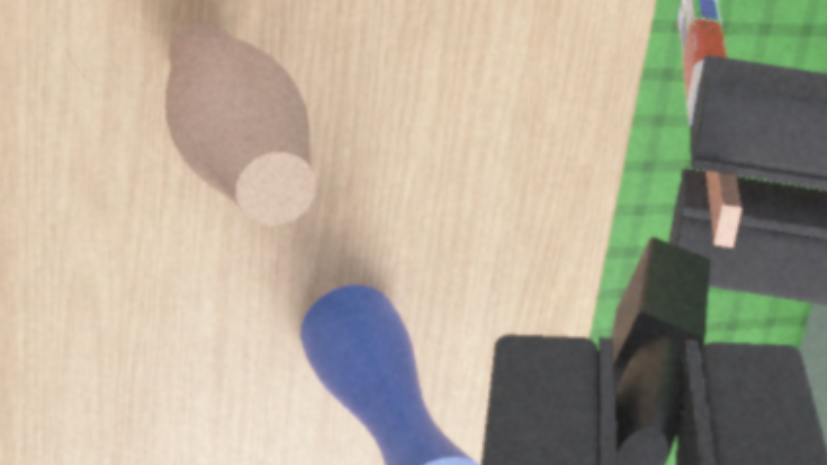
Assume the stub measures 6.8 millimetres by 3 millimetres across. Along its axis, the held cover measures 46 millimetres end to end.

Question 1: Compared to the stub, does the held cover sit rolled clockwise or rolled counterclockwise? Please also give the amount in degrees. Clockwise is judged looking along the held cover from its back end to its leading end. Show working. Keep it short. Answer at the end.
Across its leading end, its midline runs from (632, 273) to (693, 297)
Matched to the stub, that would run from (630, 279) to (695, 291)
So it's rolled about 13° clockwise
So: Clockwise, 13 degrees

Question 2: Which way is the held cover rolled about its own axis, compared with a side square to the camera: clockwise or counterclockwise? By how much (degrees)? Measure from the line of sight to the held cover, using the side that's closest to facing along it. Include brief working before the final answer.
Across its leading end, its midline runs from (632, 273) to (693, 297)
Square to the camera, that would run from (630, 281) to (695, 289)
So it's rolled about 16° clockwise
So: Clockwise, 16 degrees

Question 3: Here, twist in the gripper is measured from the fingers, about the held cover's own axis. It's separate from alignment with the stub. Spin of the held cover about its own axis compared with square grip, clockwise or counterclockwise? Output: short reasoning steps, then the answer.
Across its leading end, its midline runs from (632, 273) to (693, 297)
Square in the fingers, that would run from (630, 282) to (696, 288)
So it's rolled about 19° clockwise
So: Clockwise

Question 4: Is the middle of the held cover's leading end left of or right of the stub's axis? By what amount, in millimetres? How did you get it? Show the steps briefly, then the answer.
Leading end at (663, 285), stub at (727, 226)
Gap along the axis ≈ 23.4 mm
Pushed straight on, it lands at (660, 218)
Its miss has a component of 66.4 px left
Scale that way ≈ 6.42 px/mm
Offset = 66.4 / 6.42 = 10.3 mm
So: Left, 10.3 mm

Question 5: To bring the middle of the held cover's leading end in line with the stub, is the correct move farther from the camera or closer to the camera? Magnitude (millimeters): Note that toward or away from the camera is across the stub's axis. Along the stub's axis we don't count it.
Farther, 2.5 mm

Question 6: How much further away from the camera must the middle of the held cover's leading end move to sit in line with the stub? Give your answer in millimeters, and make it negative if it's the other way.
+2.5

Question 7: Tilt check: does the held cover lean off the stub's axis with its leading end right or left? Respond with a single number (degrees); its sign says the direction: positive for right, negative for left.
+4

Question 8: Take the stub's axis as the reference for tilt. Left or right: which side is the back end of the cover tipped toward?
Left

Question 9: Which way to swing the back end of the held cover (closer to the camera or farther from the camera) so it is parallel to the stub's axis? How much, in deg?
Farther, 1 degree

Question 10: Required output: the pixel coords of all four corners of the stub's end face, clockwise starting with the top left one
(722, 205), (741, 208), (732, 247), (714, 244)

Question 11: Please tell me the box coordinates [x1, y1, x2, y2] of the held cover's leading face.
[615, 234, 712, 334]

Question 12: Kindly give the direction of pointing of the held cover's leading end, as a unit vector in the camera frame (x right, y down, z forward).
[0.13, -0.45, 0.88]

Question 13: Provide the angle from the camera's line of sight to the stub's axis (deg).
25 degrees

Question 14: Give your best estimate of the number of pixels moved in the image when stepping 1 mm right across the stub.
6.4

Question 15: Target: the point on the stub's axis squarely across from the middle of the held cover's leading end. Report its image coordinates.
(737, 294)
